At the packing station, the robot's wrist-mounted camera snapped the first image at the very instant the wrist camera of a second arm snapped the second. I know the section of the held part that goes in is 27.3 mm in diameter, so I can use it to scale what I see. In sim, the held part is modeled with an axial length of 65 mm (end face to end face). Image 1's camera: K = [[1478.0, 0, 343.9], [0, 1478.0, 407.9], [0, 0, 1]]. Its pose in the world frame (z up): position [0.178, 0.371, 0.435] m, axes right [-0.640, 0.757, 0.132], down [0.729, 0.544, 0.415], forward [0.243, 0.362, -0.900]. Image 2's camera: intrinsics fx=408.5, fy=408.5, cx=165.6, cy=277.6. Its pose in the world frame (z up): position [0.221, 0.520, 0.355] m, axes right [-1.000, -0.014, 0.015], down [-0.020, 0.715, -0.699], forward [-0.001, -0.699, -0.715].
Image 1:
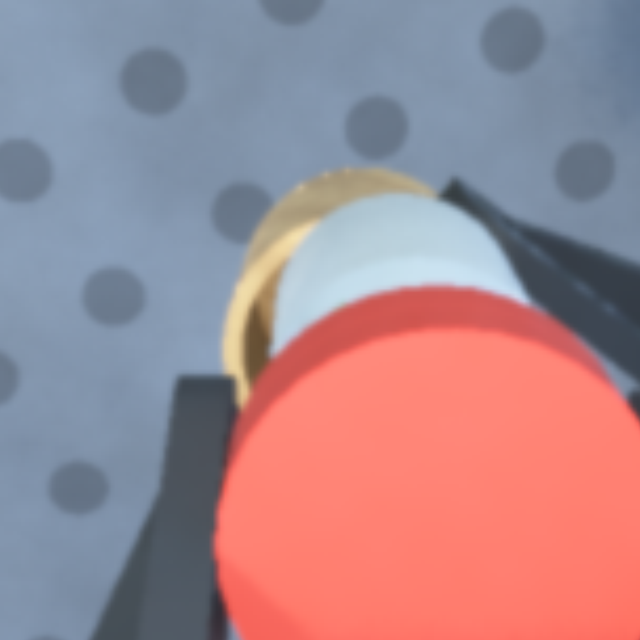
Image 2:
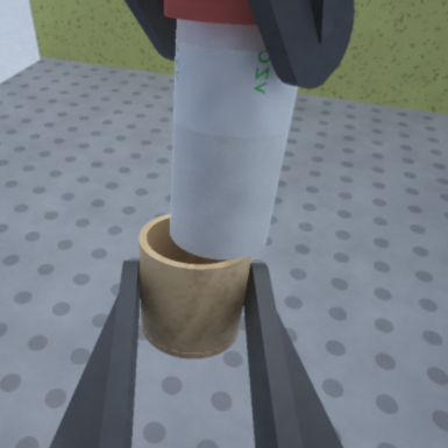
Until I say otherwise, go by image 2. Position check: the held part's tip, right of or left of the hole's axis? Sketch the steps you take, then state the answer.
Leading end at (217, 235), hole at (195, 237)
Gap along the axis ≈ 0.5 mm
Pushed straight in, it lands at (217, 237)
Its miss has a component of 21.5 px right
Scale that way ≈ 3.53 px/mm
Offset = 21.5 / 3.53 = 6.1 mm
=> right

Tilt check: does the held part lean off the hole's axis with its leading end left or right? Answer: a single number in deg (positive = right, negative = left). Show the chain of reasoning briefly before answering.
Leading end at (217, 235)
50 mm back along its center line: (241, 31)
If it were straight, that would be at (238, 30)
The difference has a component of 2.5 px right
At about 4.76 px/mm, that's 2.5 / 4.76 = 0.5 mm
Its rear end leans asin(0.5 / 50) = 1° that way, so its leading end points left
=> -1

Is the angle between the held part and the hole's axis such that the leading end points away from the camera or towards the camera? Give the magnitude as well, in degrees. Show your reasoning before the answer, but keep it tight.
If it were straight, the held part would be seen about 61° from end-on
It's seen about 59° from end-on
Its rear end leans 61 - 59 = 2° towards the camera, so its leading end points away from the camera
=> away, 2 degrees

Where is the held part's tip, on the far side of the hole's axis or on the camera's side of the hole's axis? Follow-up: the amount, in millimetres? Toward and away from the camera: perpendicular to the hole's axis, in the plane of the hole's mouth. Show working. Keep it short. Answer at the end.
Image 2: leading end at (217, 235), hole at (195, 237)
Image 1: leading end at (396, 311), hole at (363, 352)
Let g be the gap along the axis, d the offset away from image 2's camera, and s the offset to the right in image 2
s ≈ 6.1 mm
In image 2 it looks 0.9 mm out along the axis: 0.87 g + 0.49 d - 0.01 s = 0.9
In image 1 it looks -4.6 mm out along the axis: 0.28 g - 0.71 d - 0.65 s = -4.6
Solving: g = 0.5 mm, d = 1.1 mm
=> far side, 1.1 mm
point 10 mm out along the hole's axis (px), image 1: (364, 378)
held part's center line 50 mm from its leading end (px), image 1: (429, 471)
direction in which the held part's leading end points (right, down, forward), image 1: [-0.02, -0.32, 0.95]
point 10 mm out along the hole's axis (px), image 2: (197, 205)
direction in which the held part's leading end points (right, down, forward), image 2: [-0.02, 0.80, 0.60]
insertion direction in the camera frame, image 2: [-0.02, 0.82, 0.58]
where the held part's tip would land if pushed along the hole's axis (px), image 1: (395, 310)
